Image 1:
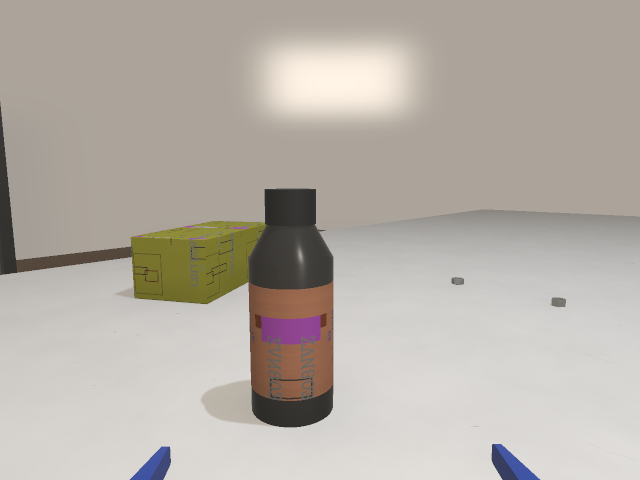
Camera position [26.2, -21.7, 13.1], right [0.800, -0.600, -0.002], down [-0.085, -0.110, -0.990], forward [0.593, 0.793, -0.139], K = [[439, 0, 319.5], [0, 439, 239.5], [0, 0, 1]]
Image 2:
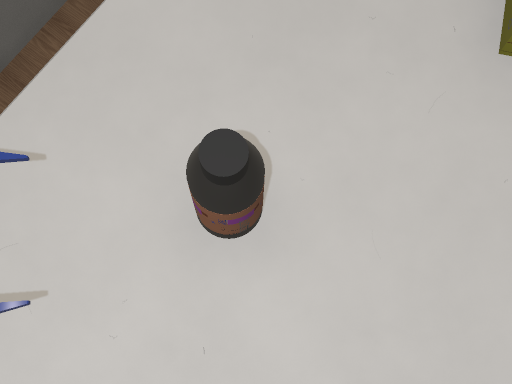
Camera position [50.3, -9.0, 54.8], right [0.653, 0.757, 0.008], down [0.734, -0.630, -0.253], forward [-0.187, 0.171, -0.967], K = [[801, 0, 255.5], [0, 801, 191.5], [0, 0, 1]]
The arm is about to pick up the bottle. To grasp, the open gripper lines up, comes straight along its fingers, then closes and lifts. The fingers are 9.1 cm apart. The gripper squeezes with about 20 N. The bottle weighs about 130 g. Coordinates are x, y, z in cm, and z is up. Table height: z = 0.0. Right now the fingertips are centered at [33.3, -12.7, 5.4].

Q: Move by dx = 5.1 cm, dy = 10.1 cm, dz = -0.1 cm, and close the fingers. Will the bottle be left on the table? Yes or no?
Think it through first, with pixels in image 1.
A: Open fingertips: [203, 325] and [374, 324]
Their height above the table: 5.3 cm
Way in: clear.
The fingers overlap it by 0.9 cm from their tips.
They meet a corner or a slope.
That's too steep for friction to hold.
Answer: Yes

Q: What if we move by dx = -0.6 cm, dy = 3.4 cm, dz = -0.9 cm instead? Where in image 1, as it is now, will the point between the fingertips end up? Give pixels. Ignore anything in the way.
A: [253, 434]

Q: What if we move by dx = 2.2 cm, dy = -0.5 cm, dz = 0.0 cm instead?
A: [399, 434]
